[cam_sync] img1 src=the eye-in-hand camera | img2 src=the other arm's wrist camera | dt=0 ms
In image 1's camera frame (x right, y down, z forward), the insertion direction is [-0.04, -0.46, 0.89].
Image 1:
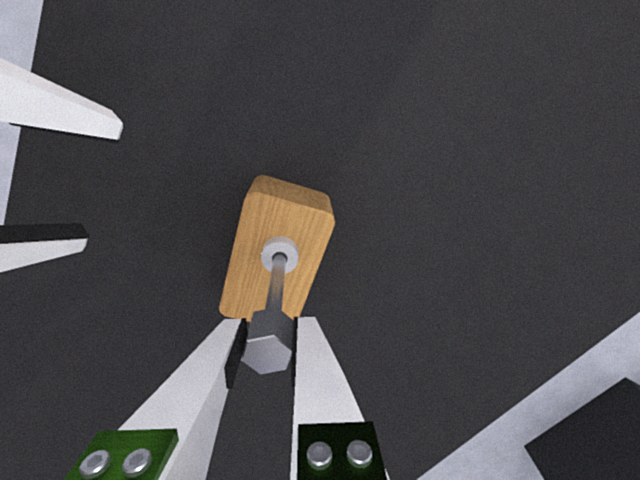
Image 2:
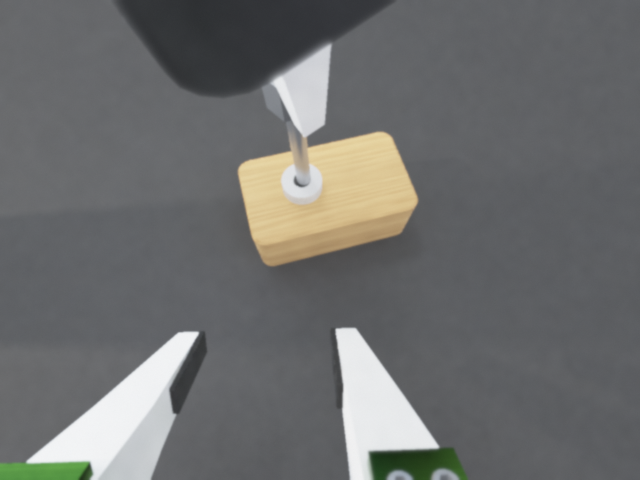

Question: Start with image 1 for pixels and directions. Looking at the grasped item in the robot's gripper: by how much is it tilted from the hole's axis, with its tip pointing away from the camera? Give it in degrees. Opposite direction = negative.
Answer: 3
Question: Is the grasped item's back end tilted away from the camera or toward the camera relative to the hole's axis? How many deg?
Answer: 3 degrees toward
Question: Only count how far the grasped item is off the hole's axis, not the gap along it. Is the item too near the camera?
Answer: No
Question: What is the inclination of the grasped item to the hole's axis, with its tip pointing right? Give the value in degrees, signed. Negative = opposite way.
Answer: 0
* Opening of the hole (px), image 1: (279, 258)
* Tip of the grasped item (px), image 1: (279, 260)
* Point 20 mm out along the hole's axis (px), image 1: (277, 276)
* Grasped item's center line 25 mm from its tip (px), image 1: (276, 282)
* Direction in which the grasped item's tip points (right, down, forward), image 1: [-0.04, -0.41, 0.91]
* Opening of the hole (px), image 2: (301, 179)
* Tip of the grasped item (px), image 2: (303, 178)
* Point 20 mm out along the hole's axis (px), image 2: (300, 159)
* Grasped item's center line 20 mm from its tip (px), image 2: (300, 158)
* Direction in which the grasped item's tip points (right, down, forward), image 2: [0.04, 0.36, 0.93]
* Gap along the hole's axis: 0.3 mm
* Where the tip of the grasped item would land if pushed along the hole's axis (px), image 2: (303, 178)
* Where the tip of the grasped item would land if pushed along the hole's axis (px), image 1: (279, 260)
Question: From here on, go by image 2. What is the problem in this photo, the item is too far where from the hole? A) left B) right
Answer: B
